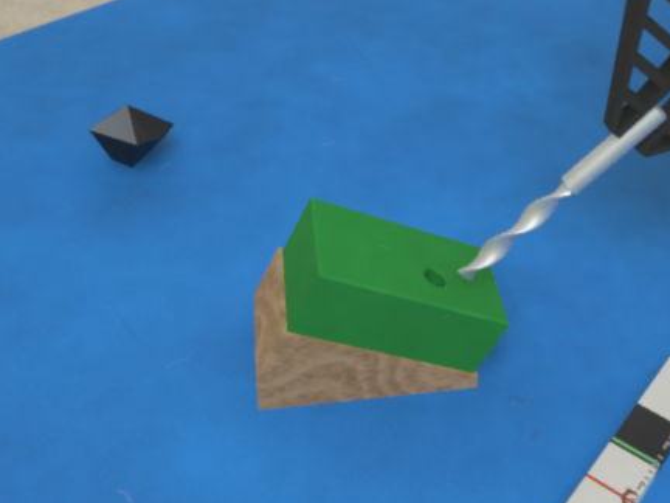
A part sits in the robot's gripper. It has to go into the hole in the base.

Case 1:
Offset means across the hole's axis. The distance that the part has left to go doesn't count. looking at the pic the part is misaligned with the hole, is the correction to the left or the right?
to the left

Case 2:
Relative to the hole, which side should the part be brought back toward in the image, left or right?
Left

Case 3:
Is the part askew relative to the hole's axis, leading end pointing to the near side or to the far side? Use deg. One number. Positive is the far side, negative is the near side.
-10

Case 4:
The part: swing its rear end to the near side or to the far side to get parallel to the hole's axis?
Near side

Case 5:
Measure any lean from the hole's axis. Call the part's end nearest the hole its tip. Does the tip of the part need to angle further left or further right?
Further right
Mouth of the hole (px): (436,277)
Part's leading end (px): (464,275)
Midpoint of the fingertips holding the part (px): (624,140)
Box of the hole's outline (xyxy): [425, 268, 446, 285]
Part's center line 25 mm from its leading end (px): (529,220)
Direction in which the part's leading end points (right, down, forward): [-0.72, 0.63, 0.30]

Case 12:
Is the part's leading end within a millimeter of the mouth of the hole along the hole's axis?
No
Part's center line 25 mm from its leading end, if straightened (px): (508,210)
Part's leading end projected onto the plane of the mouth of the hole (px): (455,289)
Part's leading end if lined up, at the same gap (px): (445,262)
